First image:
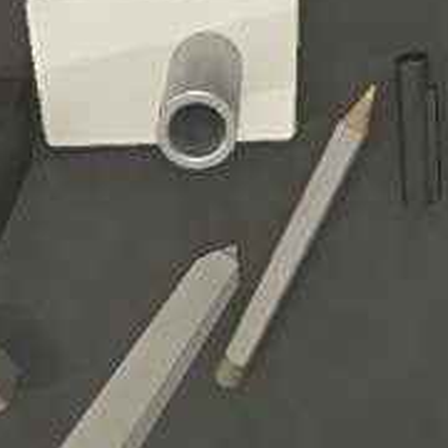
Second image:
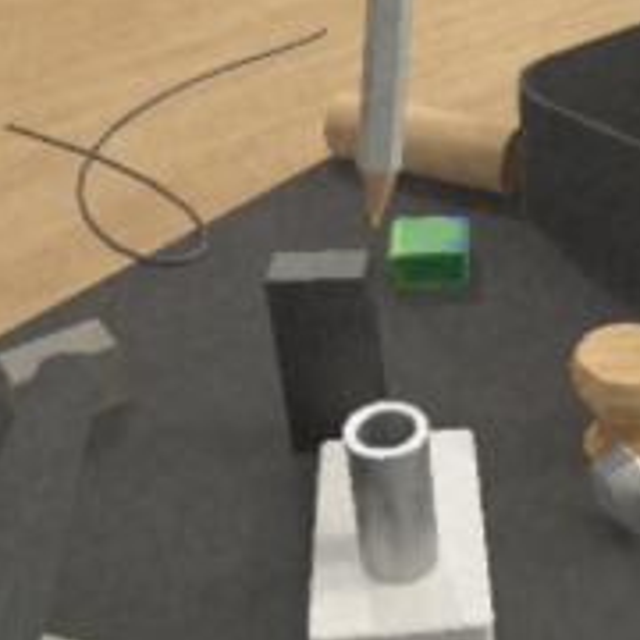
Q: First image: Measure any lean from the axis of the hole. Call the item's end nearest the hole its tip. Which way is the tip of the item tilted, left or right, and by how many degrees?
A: Right, 13 degrees

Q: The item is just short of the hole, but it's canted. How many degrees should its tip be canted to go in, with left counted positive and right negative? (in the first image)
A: +13°

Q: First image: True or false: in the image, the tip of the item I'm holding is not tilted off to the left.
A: True

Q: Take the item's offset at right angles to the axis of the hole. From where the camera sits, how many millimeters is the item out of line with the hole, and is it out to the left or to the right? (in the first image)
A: 11.5 mm, to the right

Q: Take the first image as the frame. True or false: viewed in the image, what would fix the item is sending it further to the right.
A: False

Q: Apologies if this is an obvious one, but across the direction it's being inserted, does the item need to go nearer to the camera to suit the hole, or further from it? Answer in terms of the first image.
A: further

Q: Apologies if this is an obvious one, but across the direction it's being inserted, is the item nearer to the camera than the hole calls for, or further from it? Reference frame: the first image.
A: nearer

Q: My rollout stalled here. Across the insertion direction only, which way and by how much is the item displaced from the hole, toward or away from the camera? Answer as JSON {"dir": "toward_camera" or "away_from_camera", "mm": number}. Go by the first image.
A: {"dir": "toward_camera", "mm": 5.0}

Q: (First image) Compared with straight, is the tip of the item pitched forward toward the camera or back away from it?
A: The tip is pitched back away from the camera.
